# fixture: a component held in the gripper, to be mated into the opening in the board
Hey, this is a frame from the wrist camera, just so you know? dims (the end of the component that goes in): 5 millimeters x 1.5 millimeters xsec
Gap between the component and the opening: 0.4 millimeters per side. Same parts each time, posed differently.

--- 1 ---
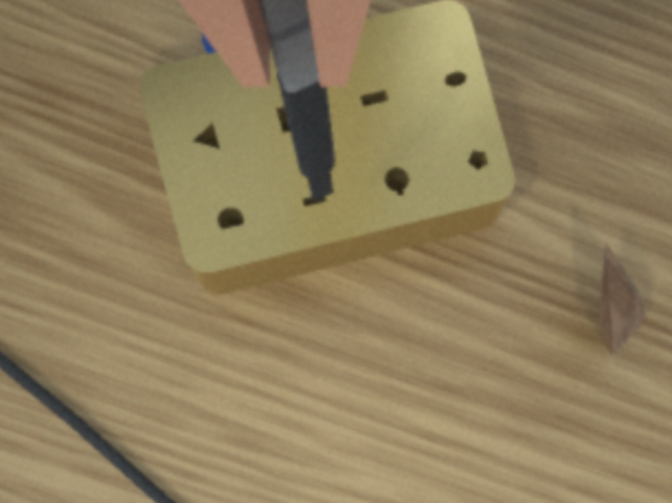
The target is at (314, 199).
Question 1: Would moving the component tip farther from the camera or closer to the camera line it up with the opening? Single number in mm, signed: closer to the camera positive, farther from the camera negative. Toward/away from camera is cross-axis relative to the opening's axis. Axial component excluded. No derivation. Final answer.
-7.8

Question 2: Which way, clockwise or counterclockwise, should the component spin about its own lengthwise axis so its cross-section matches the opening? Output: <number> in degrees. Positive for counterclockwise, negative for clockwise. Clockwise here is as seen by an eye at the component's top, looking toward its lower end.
-9
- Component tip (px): (322, 194)

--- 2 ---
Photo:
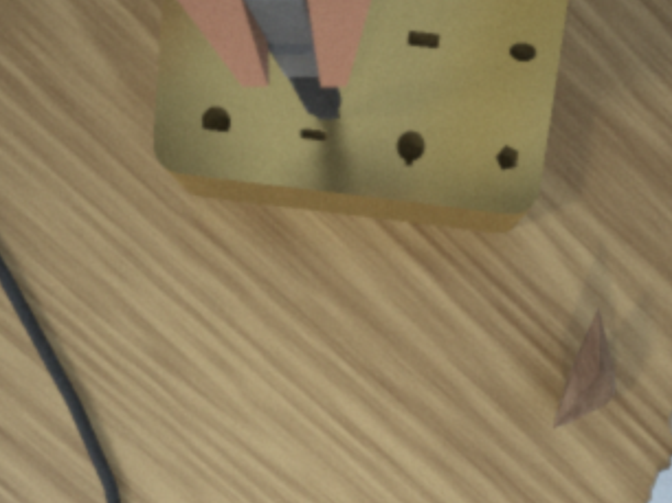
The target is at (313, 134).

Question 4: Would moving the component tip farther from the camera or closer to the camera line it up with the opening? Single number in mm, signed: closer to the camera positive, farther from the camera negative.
2.9

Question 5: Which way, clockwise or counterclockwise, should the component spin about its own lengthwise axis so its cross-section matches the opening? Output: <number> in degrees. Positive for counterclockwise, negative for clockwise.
-7
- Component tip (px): (328, 115)

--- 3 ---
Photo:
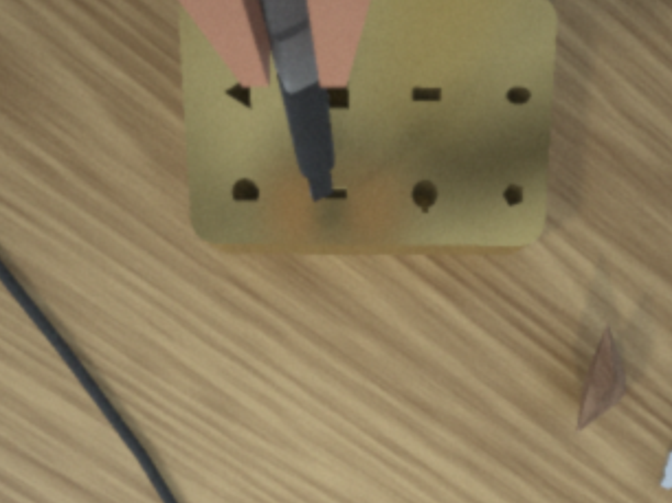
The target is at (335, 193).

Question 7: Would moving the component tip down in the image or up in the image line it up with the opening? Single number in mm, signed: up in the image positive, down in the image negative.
3.0

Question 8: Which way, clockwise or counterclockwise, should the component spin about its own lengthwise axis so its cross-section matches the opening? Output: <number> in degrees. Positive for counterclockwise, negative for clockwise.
-27
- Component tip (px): (322, 194)

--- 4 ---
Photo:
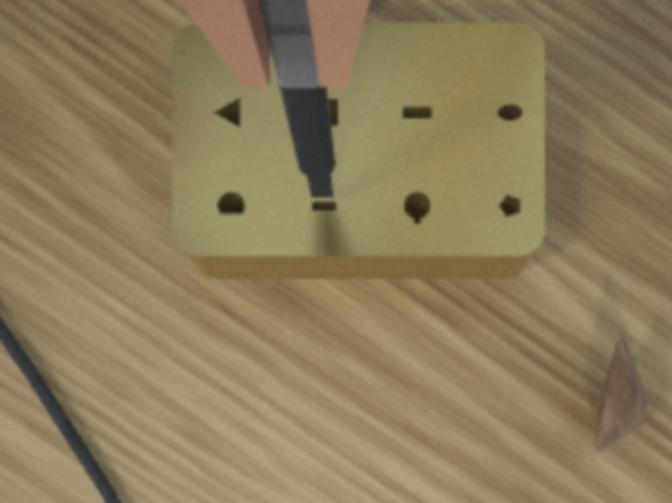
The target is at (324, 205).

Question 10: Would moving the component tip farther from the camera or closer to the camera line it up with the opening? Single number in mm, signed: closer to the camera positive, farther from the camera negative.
0.0

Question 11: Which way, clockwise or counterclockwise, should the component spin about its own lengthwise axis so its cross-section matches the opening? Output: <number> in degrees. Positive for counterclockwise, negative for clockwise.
0
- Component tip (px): (322, 194)

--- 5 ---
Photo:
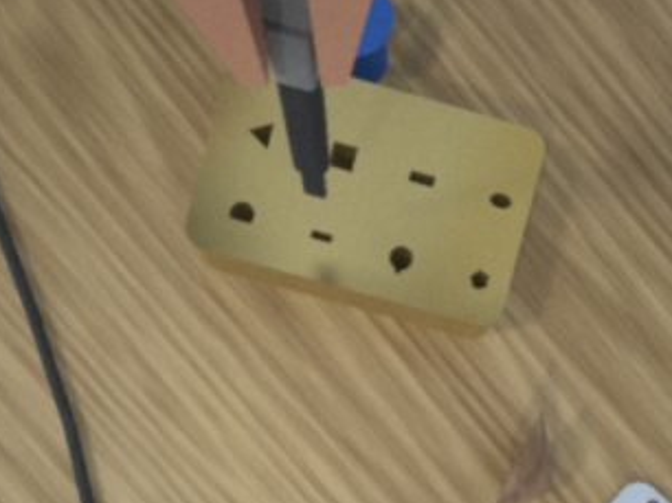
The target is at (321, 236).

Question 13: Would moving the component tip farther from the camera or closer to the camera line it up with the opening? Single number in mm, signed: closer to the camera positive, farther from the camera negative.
0.0
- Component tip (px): (315, 193)
